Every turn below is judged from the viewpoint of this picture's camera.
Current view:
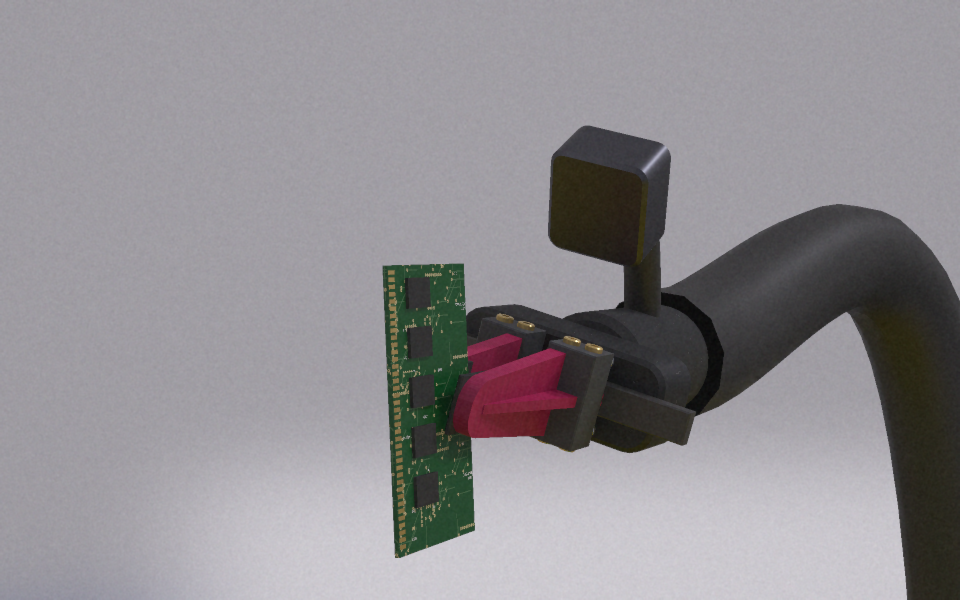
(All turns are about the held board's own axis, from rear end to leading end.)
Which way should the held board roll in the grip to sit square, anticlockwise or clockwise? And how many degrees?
clockwise, 19 degrees
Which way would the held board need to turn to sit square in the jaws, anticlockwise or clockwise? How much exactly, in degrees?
clockwise, 19 degrees
